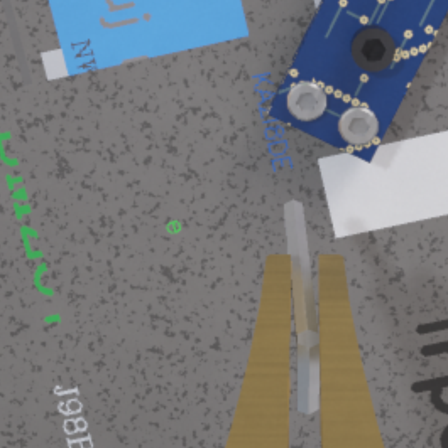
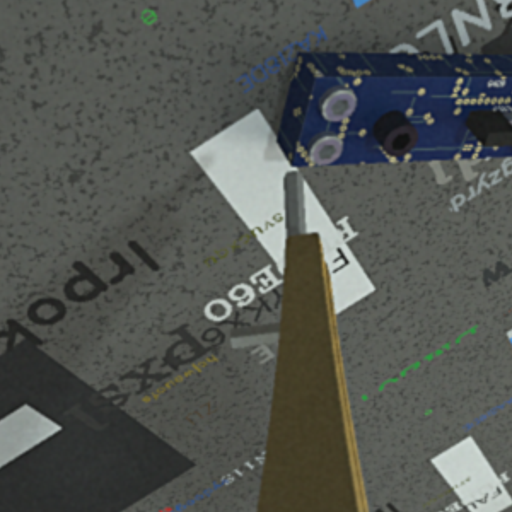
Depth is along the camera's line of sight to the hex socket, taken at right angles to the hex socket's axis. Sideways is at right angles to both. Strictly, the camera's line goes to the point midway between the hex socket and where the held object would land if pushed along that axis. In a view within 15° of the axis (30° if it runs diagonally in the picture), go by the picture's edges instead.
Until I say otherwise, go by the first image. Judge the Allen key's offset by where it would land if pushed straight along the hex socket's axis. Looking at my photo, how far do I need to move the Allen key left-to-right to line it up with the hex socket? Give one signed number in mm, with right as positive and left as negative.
+13 mm
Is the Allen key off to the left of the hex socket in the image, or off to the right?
It's off to the left.
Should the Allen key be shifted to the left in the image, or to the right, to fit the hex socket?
It should be shifted to the right.
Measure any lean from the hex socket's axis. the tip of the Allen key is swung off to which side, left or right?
left
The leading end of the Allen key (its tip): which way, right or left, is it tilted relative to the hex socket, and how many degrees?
Left, 5°
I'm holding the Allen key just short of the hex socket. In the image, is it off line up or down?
down
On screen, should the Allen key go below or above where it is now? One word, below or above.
above
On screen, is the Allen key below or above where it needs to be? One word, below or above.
below
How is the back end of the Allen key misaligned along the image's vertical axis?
Tilted down
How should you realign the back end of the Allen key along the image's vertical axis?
Tilt it up
